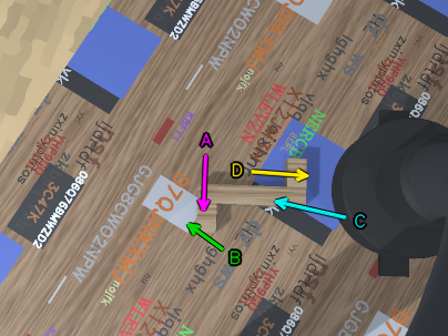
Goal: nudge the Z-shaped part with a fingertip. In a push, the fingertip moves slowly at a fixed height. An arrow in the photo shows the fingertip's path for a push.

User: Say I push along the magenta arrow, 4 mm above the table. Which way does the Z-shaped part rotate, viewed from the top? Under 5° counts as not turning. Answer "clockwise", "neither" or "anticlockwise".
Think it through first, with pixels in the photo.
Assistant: The push goes from (205, 155) to (203, 209).
In the photo, it goes mostly down.
The center of mass is at (251, 196).
The push's line passes left of the center of mass.
Pushing down, left of the center of mass, turns it counterclockwise.
Answer: anticlockwise
